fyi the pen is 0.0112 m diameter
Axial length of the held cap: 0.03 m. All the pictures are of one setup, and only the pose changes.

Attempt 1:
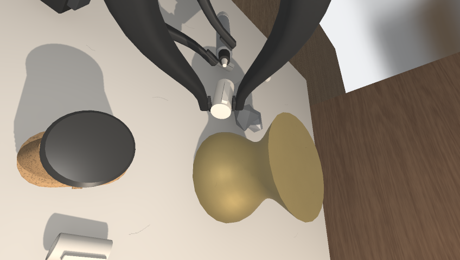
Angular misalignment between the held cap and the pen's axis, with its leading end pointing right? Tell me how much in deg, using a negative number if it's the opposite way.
8
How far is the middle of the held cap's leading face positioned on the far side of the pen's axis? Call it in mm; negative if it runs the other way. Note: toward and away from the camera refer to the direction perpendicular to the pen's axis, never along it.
4.4
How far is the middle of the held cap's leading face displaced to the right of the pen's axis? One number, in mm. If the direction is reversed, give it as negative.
-0.2
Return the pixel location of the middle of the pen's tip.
[224, 65]
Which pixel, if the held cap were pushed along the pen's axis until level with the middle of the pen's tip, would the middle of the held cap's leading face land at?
[224, 69]
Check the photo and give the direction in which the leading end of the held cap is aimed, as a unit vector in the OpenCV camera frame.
[0.09, -0.75, 0.66]

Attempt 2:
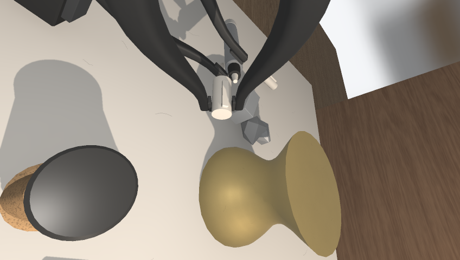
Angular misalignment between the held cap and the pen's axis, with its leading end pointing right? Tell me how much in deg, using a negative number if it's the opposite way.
3
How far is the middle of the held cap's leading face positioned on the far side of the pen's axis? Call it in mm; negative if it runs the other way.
-1.9
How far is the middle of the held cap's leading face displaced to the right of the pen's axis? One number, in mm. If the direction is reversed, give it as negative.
-10.4
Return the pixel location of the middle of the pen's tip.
[235, 81]
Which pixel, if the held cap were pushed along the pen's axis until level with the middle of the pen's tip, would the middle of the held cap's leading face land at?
[222, 80]
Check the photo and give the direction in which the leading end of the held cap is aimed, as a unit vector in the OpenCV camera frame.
[-0.01, -0.89, 0.46]

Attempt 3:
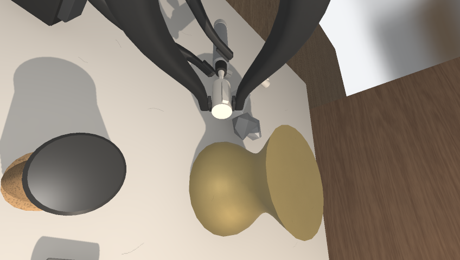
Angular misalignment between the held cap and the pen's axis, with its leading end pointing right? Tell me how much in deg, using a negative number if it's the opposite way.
0
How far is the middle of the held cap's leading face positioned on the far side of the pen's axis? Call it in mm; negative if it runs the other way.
0.0
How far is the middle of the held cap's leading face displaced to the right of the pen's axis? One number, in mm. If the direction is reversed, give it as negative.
0.0
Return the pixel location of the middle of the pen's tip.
[221, 77]
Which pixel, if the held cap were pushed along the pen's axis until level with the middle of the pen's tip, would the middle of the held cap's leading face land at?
[221, 77]
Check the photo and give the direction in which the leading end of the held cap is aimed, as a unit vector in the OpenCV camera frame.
[-0.04, -0.75, 0.65]

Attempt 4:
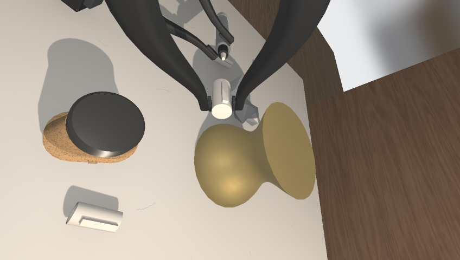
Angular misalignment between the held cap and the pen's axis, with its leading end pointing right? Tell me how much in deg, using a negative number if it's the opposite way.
0
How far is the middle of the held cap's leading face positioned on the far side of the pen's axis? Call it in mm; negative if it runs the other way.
-0.2
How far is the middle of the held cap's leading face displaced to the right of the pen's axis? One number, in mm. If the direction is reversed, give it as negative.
-2.6
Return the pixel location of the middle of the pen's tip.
[223, 58]
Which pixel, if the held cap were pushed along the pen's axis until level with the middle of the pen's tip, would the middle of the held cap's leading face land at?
[220, 58]
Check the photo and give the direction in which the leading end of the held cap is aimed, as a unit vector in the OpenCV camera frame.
[-0.04, -0.75, 0.65]

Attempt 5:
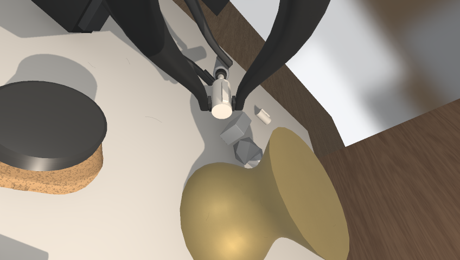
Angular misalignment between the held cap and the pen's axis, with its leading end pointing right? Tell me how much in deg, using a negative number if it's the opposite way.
-1
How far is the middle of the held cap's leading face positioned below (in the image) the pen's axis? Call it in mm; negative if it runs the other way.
1.7
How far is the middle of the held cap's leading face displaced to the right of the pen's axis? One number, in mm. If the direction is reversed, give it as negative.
0.8
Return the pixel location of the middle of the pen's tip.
[220, 79]
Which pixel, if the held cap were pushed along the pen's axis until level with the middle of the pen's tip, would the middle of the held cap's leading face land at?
[221, 81]
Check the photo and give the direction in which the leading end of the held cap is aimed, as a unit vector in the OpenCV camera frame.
[-0.04, -0.75, 0.65]

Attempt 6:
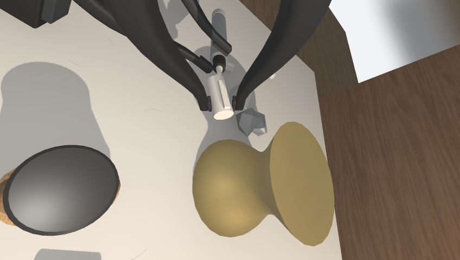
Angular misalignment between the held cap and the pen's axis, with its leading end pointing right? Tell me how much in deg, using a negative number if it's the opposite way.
-11
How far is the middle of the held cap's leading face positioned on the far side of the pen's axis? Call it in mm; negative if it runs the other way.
1.3
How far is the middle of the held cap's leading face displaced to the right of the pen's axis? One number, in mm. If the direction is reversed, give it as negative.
-2.7
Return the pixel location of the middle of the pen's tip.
[219, 74]
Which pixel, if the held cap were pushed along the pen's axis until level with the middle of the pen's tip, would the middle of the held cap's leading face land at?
[215, 75]
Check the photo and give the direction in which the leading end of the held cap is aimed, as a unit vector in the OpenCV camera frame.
[-0.21, -0.91, 0.35]

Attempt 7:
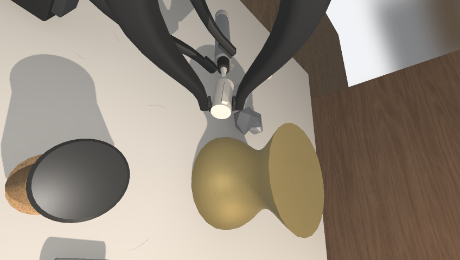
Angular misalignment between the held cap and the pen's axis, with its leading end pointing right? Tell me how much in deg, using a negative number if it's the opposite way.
7
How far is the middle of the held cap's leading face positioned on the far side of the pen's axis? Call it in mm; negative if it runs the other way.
2.7
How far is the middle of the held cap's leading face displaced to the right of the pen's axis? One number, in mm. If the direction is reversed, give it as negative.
0.6
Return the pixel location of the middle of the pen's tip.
[223, 75]
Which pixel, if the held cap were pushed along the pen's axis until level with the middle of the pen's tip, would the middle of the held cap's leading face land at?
[224, 78]
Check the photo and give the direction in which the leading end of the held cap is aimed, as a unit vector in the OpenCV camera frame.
[0.08, -0.77, 0.63]
